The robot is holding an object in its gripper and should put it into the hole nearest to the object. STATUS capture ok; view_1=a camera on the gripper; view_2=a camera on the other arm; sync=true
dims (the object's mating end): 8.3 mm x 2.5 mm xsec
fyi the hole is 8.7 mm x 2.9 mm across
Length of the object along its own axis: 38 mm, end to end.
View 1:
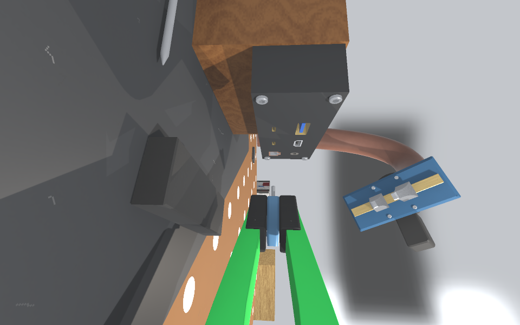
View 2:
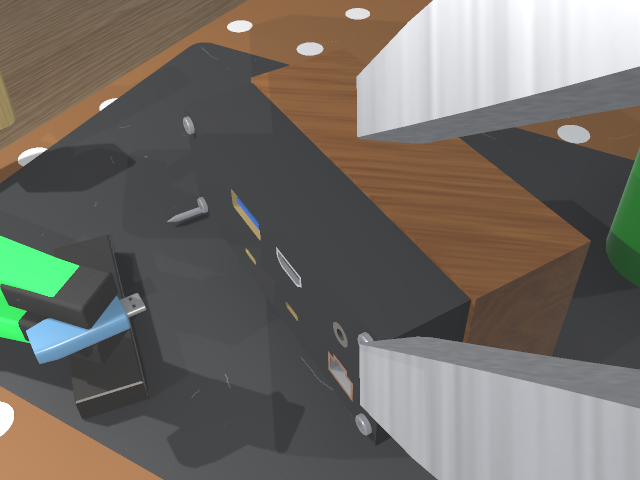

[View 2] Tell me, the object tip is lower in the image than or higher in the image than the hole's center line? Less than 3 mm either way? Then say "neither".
neither
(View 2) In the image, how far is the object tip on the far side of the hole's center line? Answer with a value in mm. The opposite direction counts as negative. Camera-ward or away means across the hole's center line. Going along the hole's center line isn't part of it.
0
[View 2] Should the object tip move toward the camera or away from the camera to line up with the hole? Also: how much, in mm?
0 mm
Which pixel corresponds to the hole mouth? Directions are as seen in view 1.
(273, 129)
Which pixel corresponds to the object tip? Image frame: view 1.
(273, 186)
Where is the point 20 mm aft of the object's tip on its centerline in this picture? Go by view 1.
(273, 216)
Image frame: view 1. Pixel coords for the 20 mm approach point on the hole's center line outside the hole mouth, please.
(273, 155)
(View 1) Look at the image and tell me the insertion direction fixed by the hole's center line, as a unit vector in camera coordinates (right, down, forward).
[0.02, -0.97, 0.24]
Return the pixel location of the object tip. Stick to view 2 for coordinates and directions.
(142, 301)
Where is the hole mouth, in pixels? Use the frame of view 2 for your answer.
(250, 256)
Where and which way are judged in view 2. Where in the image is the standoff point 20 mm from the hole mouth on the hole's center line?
(200, 277)
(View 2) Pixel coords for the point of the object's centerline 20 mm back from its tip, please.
(85, 324)
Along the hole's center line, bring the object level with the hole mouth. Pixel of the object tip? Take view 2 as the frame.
(250, 255)
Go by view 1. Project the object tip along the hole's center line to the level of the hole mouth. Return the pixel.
(273, 129)
